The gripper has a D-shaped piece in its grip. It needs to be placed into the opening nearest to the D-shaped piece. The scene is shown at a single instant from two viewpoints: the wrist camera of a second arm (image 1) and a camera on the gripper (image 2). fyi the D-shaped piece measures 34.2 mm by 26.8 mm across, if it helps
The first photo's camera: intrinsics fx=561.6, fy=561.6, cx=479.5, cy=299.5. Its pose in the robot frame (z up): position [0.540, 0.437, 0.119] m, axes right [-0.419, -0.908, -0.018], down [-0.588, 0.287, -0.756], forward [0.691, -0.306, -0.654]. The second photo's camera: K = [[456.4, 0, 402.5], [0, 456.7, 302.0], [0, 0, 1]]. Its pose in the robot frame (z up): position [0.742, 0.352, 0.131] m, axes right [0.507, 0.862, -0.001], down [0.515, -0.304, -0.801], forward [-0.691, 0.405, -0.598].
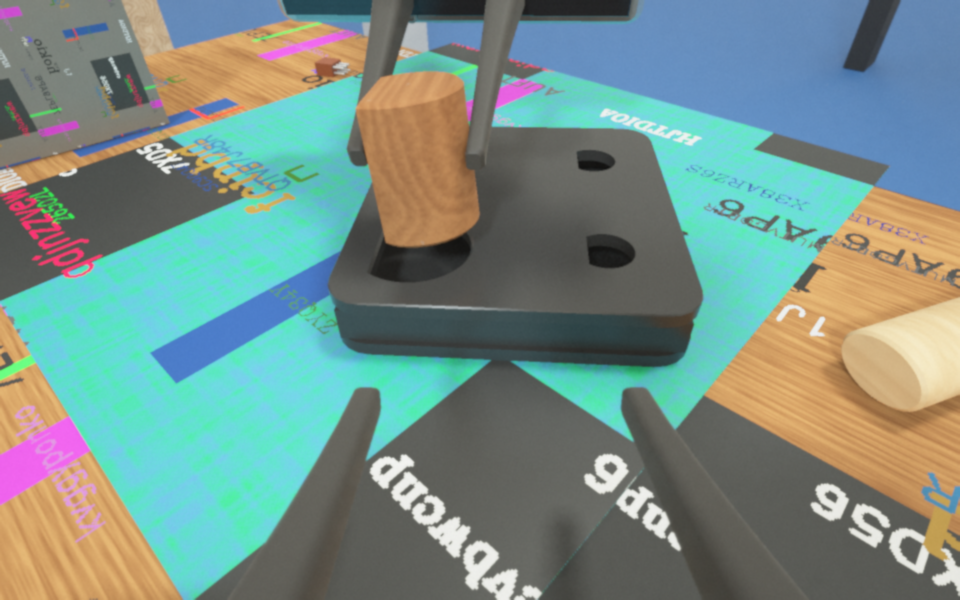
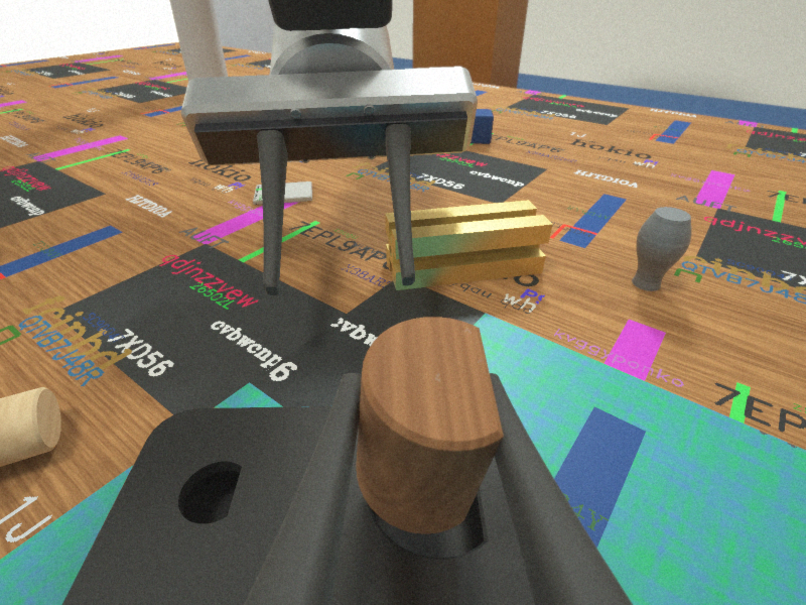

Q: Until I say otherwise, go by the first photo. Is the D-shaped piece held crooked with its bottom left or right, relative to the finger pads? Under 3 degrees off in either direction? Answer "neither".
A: right
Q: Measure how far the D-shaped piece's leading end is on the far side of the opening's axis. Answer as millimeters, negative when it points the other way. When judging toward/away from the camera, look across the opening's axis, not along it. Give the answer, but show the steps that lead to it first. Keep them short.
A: The first photo: bottom at (425, 222), opening at (414, 244)
The second photo: bottom at (420, 468), opening at (435, 486)
Let g be the gap along the axis, d the offset away from the first photo's camera, and s the offset to the right in the first photo
s ≈ 4.4 mm
In the first photo it looks 6.5 mm out along the axis: 0.82 g + 0.57 d - 0.01 s = 6.5
In the second photo it looks 4.0 mm out along the axis: 0.52 g - 0.8 d - 0.3 s = 4.0
Solving: g = 8.7 mm, d = -1.0 mm
So: -1.0
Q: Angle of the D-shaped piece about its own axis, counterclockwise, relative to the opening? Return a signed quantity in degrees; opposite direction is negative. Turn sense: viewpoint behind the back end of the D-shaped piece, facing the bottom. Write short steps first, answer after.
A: Across its bottom, its midline runs from (387, 225) to (464, 219)
Matched to the opening, that would run from (388, 224) to (464, 220)
So it's rolled about 1° counterclockwise
So: 1
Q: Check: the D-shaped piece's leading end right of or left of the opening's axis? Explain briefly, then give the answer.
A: Bottom at (425, 222), opening at (414, 244)
Gap along the axis ≈ 8.7 mm
Pushed straight in, it lands at (427, 245)
Its miss has a component of 13.6 px right
Scale that way ≈ 3.1 px/mm
Offset = 13.6 / 3.1 = 4.4 mm
So: right
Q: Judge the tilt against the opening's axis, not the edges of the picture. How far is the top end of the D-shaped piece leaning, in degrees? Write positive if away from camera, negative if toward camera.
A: +7°
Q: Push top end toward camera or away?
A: toward
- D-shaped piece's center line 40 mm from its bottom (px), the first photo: (402, 91)
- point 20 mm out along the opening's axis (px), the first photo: (407, 190)
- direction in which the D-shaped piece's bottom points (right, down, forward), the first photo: [0.11, 0.82, 0.56]
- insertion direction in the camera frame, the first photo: [0.02, 0.76, 0.65]
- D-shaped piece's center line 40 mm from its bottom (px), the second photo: (444, 375)
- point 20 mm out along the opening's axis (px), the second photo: (439, 441)
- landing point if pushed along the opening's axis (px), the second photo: (419, 486)
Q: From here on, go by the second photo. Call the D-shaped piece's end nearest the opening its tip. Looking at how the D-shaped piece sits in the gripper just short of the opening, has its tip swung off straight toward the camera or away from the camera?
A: Its tip has swung 6° away from the camera.
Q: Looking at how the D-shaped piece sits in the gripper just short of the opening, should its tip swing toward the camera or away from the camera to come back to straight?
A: Its tip should swing 6° toward the camera.
